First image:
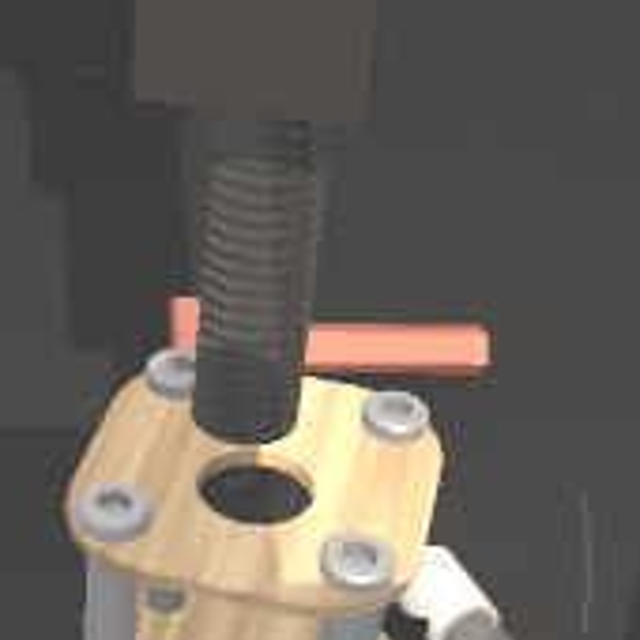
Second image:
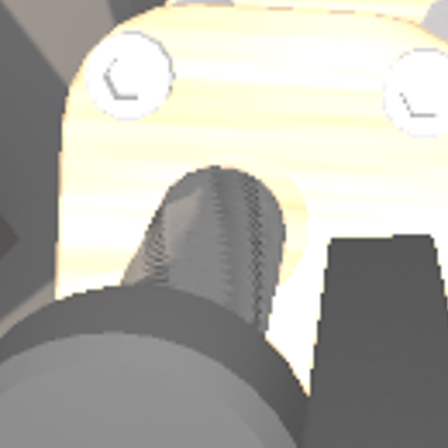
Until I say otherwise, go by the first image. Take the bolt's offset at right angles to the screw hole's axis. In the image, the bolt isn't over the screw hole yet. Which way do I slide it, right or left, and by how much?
Right, 1.7 mm
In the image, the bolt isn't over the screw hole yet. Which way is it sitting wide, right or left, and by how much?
Left, 1.7 mm
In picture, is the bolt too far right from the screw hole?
No
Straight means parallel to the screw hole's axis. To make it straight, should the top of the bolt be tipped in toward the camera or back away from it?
It should be tipped 5.1 degrees in toward the camera.
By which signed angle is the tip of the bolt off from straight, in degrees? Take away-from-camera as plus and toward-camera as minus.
-5.1°
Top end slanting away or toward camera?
away
